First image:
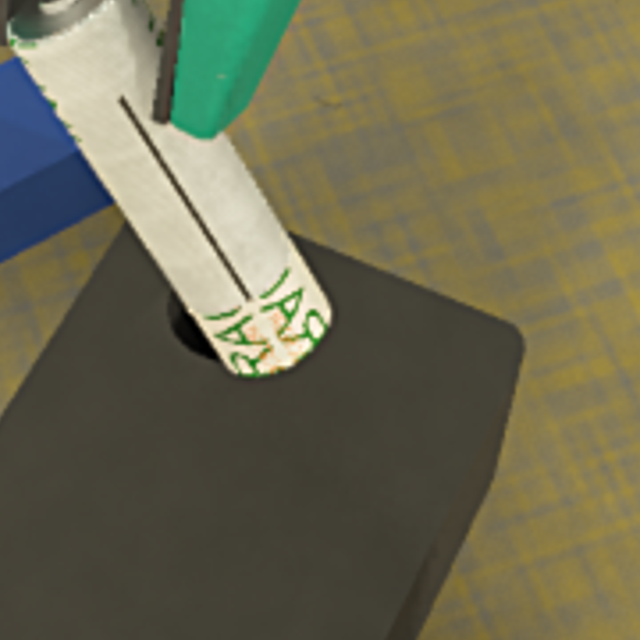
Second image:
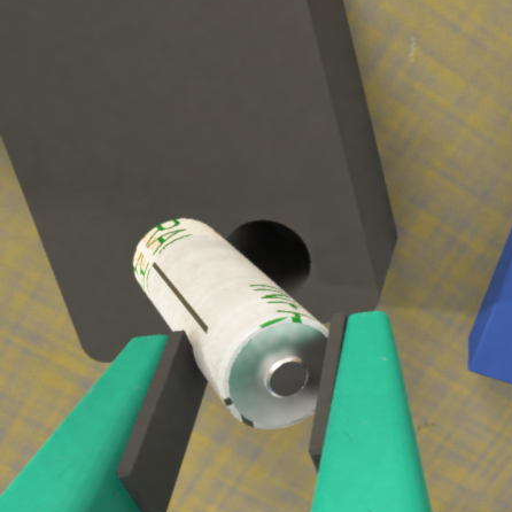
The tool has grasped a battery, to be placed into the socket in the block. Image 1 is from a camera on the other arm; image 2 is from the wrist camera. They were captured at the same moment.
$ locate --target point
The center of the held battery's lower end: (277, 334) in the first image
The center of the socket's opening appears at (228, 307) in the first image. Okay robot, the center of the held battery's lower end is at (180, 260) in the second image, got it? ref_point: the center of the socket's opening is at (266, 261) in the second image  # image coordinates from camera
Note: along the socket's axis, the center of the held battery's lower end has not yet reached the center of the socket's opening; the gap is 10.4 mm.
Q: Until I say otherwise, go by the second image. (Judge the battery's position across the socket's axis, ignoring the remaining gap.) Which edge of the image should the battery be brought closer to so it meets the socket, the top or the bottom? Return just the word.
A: bottom
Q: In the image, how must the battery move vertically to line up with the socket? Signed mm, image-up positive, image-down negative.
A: -4 mm
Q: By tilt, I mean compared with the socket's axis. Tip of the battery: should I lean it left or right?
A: Right.
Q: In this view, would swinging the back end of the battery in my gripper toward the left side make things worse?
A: No
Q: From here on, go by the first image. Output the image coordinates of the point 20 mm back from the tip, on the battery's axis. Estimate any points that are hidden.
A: (200, 213)
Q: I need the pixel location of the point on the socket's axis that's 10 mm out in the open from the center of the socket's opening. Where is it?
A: (226, 266)
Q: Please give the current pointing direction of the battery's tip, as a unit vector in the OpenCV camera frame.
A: [0.42, 0.67, 0.61]
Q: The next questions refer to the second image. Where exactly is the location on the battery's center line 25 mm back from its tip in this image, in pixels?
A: (223, 307)
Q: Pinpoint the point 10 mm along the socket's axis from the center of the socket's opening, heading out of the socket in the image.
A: (251, 281)
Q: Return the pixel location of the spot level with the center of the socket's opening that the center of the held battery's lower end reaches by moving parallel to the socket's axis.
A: (200, 240)
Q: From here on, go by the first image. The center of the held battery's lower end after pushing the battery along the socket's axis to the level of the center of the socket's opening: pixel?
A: (278, 375)
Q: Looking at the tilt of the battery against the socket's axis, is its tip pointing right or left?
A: right
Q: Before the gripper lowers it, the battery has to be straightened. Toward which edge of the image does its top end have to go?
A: Right
